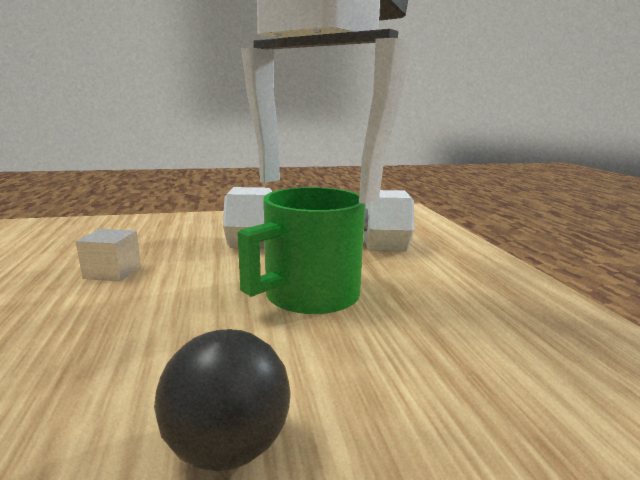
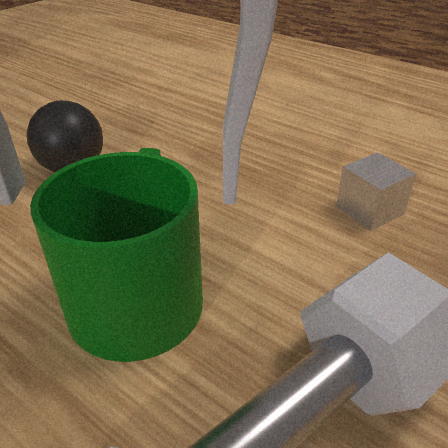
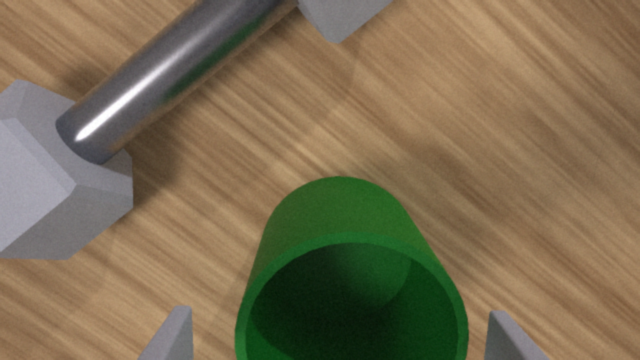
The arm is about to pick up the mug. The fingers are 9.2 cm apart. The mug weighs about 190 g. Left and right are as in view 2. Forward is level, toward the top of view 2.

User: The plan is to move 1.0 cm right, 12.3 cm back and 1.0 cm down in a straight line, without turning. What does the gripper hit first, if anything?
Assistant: Nothing
